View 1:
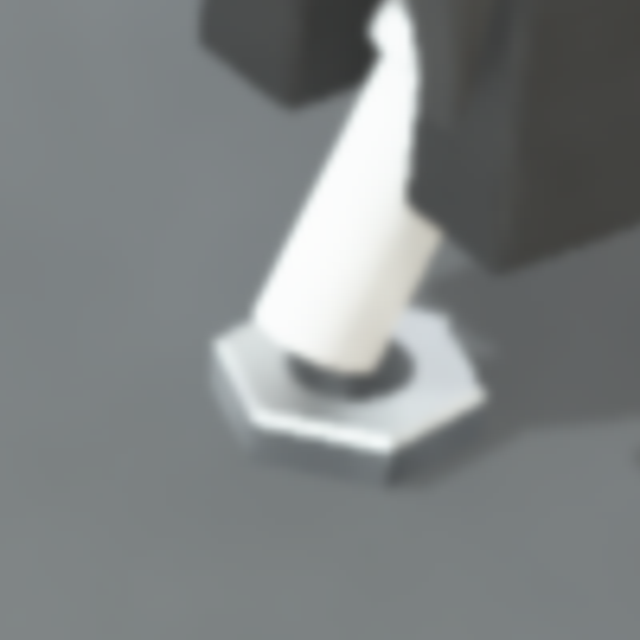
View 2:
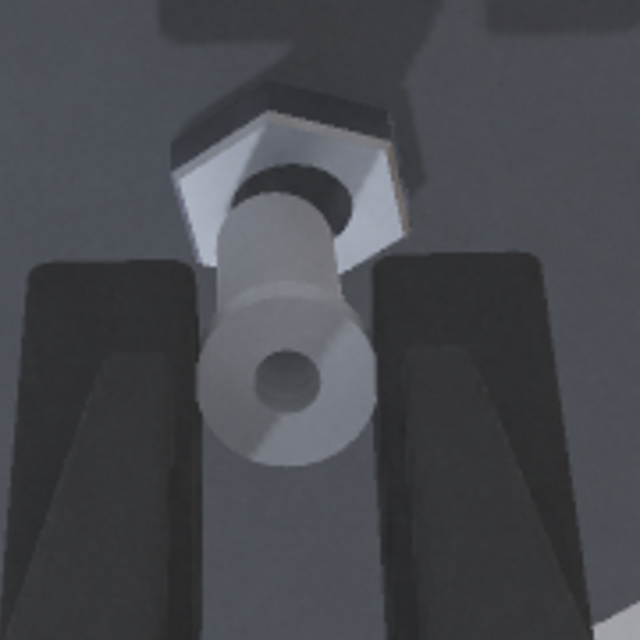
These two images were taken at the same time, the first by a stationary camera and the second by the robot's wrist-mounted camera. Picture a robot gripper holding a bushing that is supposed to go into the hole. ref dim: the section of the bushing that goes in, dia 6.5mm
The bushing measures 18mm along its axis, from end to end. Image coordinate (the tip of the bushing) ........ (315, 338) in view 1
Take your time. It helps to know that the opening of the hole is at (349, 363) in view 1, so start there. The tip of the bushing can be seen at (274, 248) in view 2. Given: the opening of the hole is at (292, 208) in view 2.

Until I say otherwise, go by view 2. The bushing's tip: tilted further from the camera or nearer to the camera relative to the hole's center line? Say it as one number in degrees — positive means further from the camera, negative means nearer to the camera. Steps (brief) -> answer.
If it were straight, the bushing would be seen about 45° from end-on
It's seen about 20° from end-on
Its back end leans 45 - 20 = 25° nearer to the camera, so its tip points further from the camera
=> 25
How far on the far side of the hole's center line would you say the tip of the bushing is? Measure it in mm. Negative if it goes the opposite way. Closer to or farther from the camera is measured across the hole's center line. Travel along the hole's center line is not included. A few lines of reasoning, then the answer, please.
View 2: tip at (274, 248), hole at (292, 208)
View 1: tip at (315, 338), hole at (349, 363)
Let g be the gap along the axis, d the offset away from view 2's camera, and s the offset to the right in view 2
s ≈ -1.0 mm
In view 2 it looks 2.2 mm out along the axis: 0.7 g + 0.72 d = 2.2
In view 1 it looks 1.1 mm out along the axis: 0.81 g - 0.38 d - 0.44 s = 1.1
Solving: g = 1.5 mm, d = 1.6 mm
=> 1.6
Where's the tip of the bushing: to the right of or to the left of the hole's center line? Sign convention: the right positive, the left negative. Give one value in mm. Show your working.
Tip at (274, 248), hole at (292, 208)
Gap along the axis ≈ 1.5 mm
Pushed straight in, it lands at (274, 229)
Its miss has a component of 18.2 px to the left
Scale that way ≈ 17.98 px/mm
Offset = 18.2 / 17.98 = 1.0 mm
=> -1.0
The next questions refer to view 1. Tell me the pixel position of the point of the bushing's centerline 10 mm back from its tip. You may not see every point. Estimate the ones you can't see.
(398, 173)
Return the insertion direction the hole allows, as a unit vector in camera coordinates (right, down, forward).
[0.03, 0.83, 0.56]
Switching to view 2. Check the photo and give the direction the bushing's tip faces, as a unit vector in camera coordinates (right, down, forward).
[0.01, -0.25, 0.97]
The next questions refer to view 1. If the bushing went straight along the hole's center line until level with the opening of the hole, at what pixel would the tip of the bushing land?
(313, 362)
